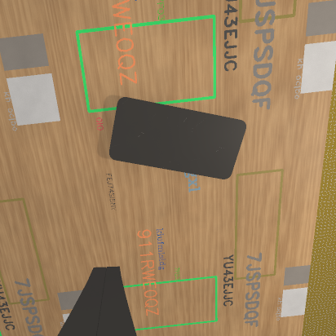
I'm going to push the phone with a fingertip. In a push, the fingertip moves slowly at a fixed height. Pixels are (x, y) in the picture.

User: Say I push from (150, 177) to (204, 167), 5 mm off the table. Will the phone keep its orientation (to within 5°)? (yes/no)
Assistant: no
